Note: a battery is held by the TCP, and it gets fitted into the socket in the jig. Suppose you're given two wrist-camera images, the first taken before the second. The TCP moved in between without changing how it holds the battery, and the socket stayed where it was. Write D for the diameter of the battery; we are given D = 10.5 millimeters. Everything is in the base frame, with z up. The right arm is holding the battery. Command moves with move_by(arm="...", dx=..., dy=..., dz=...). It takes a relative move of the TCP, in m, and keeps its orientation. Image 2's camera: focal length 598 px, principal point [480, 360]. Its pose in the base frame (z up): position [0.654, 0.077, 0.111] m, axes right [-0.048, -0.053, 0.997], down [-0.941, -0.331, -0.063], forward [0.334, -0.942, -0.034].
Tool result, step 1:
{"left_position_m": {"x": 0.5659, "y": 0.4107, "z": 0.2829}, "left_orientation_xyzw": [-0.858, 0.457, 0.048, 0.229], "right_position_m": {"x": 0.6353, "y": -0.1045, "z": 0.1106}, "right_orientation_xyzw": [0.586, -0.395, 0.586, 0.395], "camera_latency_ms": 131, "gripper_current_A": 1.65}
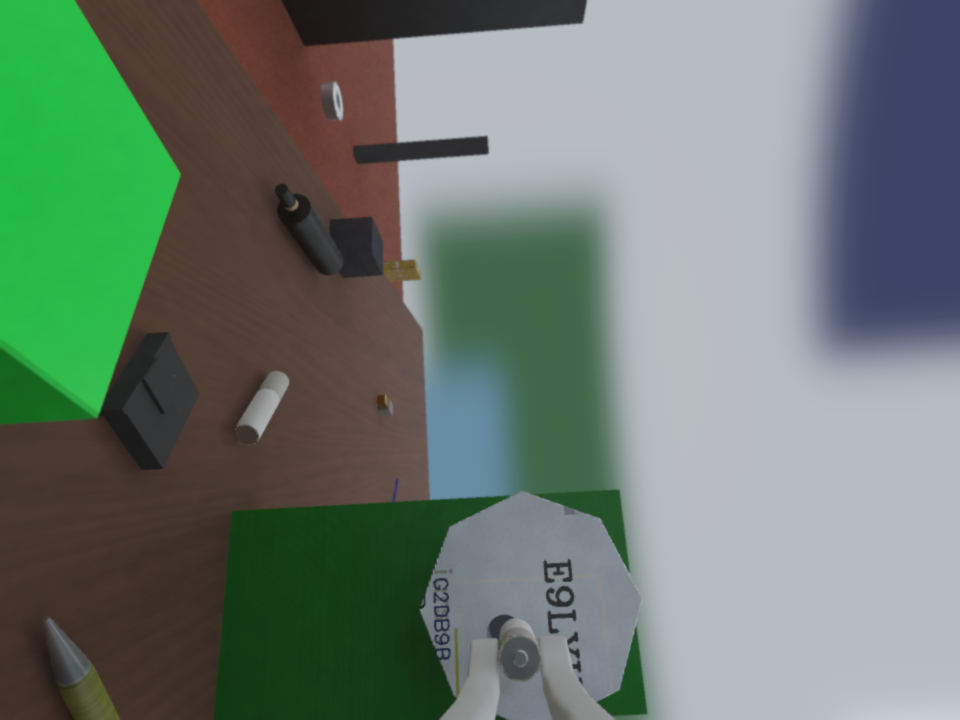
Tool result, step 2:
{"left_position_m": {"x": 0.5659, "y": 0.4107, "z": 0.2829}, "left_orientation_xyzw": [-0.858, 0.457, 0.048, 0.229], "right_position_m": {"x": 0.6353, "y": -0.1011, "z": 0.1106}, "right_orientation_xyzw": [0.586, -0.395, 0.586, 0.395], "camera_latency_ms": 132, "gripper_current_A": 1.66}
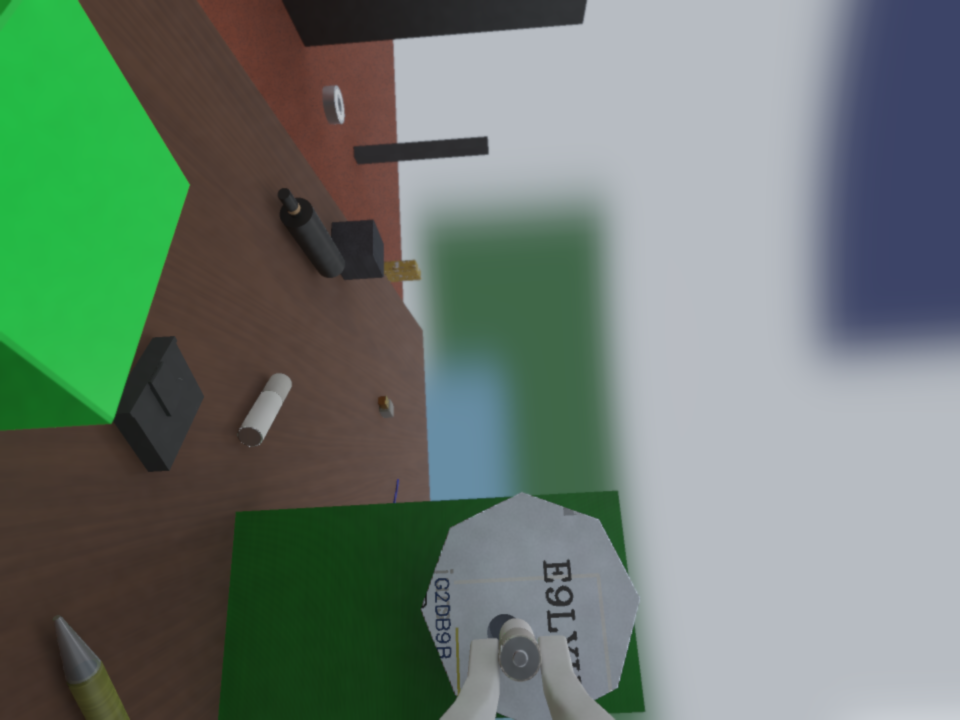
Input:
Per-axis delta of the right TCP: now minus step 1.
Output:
{"x": 0.0000, "y": 0.0034, "z": 0.0000}

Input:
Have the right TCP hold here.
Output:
move_by(arm="right", dx=0.0000, dy=0.0000, dz=0.0000)
